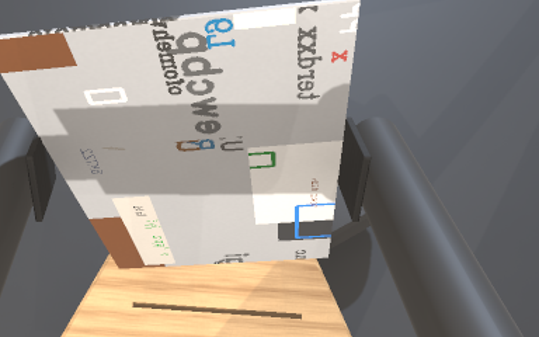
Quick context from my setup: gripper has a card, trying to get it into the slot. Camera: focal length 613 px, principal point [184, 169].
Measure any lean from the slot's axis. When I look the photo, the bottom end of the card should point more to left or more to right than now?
left
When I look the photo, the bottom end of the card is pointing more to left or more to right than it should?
right
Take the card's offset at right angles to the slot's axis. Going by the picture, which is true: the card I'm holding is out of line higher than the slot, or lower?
higher
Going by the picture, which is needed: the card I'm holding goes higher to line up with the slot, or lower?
lower
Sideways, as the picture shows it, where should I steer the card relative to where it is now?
Further right
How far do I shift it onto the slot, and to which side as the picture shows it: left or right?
1.3 mm to the right
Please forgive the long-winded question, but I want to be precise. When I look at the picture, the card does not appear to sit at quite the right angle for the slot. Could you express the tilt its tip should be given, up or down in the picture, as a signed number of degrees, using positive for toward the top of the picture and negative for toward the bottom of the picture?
+5°
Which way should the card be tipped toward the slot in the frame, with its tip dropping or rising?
rising
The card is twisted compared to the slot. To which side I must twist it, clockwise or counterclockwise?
Clockwise
